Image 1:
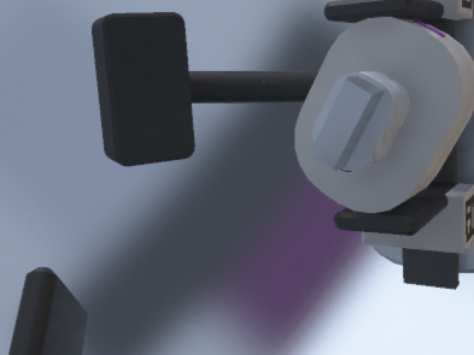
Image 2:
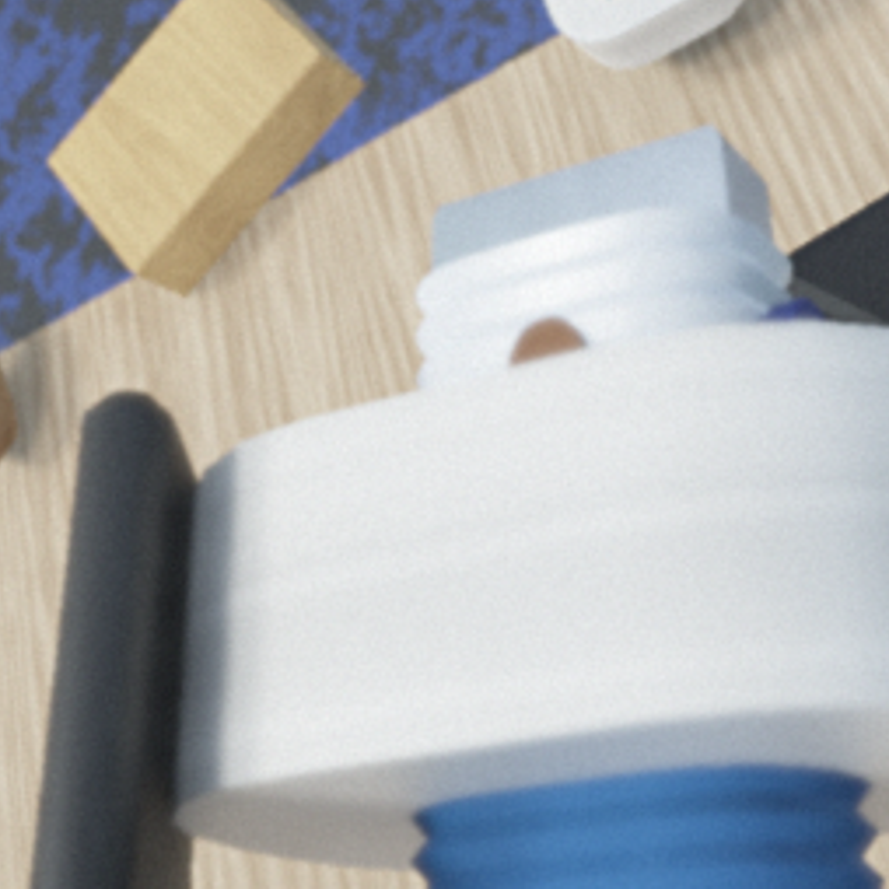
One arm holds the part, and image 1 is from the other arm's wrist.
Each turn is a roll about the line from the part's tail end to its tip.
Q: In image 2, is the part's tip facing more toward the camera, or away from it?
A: away
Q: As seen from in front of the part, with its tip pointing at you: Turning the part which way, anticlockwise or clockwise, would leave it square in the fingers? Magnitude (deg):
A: anticlockwise, 31°
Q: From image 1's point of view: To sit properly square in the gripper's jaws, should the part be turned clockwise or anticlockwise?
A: anticlockwise
